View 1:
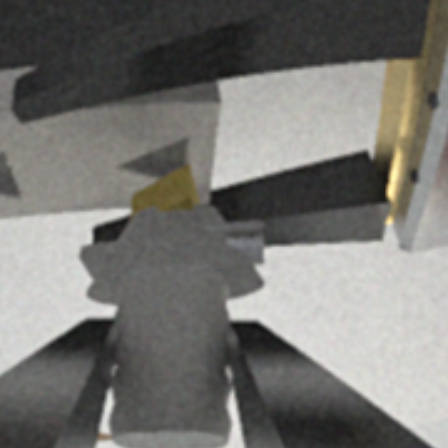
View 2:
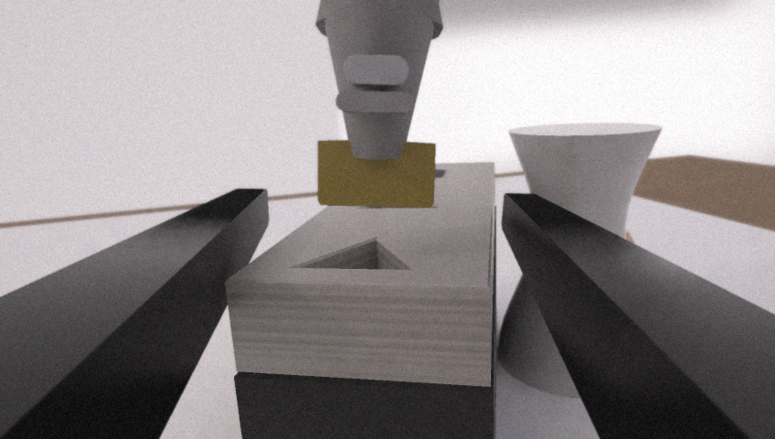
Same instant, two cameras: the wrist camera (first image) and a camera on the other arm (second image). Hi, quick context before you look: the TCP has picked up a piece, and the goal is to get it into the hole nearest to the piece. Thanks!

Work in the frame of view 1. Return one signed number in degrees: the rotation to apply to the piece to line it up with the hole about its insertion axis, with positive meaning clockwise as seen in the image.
11

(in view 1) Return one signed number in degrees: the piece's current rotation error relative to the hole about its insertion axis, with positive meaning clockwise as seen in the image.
-11

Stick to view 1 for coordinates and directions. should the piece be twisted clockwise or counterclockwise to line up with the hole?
clockwise

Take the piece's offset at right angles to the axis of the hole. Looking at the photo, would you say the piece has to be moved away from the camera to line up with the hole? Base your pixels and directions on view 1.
Yes

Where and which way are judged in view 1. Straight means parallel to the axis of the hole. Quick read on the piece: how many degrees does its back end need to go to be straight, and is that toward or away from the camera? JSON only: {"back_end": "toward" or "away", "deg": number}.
{"back_end": "away", "deg": 4}

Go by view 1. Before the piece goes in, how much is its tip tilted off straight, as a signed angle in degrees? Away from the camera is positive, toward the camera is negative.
+4°

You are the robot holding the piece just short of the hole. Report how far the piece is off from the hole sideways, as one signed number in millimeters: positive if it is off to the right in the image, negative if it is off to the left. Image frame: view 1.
+2.6 mm

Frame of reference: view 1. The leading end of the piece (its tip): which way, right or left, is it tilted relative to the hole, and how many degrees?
Right, 5°

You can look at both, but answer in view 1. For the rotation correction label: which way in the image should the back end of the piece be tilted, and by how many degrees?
Right, 5°

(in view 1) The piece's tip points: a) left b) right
b
